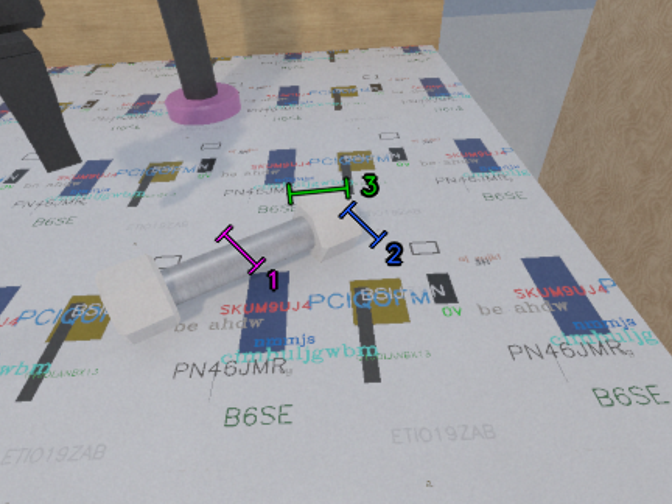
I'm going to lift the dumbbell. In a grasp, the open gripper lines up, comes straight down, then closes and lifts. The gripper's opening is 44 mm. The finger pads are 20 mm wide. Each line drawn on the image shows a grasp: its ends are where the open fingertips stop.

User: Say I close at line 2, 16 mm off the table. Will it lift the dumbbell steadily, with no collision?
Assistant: No
